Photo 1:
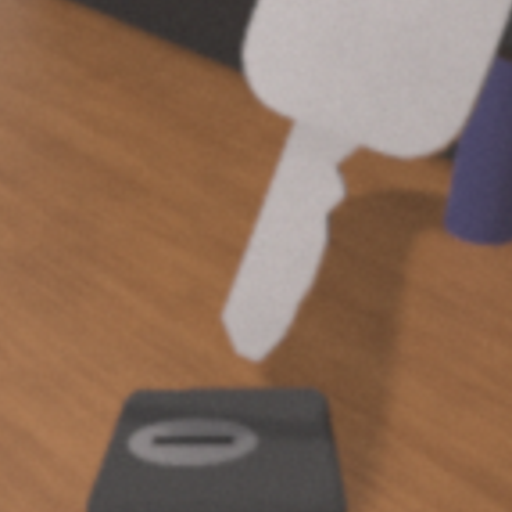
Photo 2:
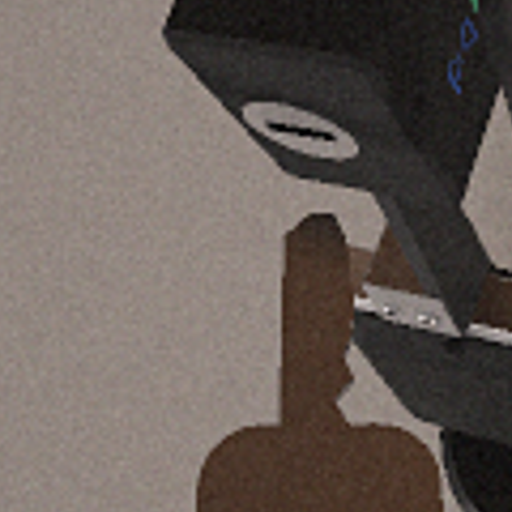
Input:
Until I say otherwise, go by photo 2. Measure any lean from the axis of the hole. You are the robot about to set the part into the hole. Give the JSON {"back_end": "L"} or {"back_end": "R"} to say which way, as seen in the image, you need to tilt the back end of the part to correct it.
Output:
{"back_end": "L"}

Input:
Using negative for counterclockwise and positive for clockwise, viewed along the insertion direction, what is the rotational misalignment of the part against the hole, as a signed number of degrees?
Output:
+18°

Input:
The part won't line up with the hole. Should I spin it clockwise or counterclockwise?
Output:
Spin it 18° counterclockwise.

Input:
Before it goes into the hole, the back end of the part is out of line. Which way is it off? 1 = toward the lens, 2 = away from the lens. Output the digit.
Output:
1

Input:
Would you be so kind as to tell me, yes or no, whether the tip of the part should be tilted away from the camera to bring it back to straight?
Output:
No

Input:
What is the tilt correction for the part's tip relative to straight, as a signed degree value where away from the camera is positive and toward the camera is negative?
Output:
-15°

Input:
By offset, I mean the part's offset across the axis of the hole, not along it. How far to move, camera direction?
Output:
3.2 mm away from the camera.

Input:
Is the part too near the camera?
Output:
Yes

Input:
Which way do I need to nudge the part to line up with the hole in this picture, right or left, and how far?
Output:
Left, 5.9 mm

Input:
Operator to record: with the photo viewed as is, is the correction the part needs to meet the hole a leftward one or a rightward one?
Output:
Leftward

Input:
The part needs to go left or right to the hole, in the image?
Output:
Left
